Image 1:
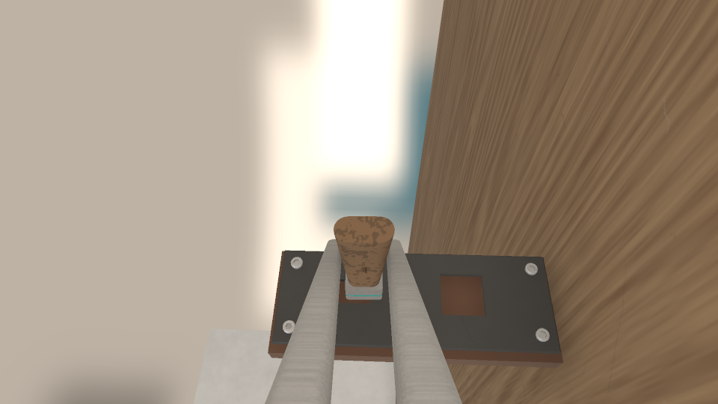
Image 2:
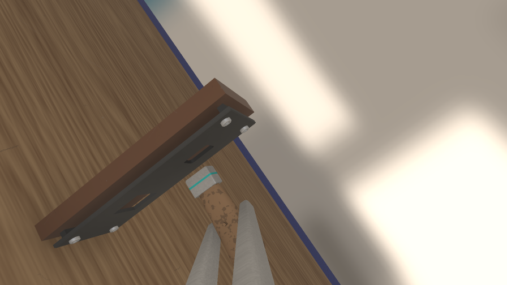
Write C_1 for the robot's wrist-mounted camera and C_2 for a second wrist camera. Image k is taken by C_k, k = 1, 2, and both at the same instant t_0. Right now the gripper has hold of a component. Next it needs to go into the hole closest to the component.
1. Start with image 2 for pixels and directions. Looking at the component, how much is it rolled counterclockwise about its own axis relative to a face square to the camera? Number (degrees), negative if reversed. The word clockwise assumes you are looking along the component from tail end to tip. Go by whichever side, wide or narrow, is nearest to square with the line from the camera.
24

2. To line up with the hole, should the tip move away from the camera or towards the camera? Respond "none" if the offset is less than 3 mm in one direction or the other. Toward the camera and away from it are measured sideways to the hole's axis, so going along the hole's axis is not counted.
none

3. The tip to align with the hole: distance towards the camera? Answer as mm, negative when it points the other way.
-0.5

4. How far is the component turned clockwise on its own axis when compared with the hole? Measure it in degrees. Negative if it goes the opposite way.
-2

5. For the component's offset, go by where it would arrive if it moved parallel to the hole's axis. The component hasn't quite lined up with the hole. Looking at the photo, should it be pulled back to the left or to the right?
It should be pulled back to the right.

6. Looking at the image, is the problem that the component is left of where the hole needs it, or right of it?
It's left of it.

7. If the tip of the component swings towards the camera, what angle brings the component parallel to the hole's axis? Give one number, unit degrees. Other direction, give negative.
-2

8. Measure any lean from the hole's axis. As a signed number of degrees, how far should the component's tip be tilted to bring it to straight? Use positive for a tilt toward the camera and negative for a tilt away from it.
-2°
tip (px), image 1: [363, 289]
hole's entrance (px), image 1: [353, 291]
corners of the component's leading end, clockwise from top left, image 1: [347, 280], [380, 280], [381, 299], [346, 299]
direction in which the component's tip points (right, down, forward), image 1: [0.01, 0.55, 0.83]
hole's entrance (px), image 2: [199, 154]
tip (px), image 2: [198, 173]
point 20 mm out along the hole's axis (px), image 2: [222, 191]
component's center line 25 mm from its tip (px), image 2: [229, 222]
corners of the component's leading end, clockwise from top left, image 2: [184, 181], [205, 166], [212, 165], [192, 179]
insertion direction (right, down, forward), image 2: [-0.55, -0.80, 0.22]
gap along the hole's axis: 7.4 mm
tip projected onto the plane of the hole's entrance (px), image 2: [190, 159]
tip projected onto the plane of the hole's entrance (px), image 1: [364, 297]

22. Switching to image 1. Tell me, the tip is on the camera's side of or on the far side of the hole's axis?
camera's side

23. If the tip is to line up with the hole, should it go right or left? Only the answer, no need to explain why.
left

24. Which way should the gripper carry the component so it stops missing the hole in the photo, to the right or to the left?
It should carry it to the left.
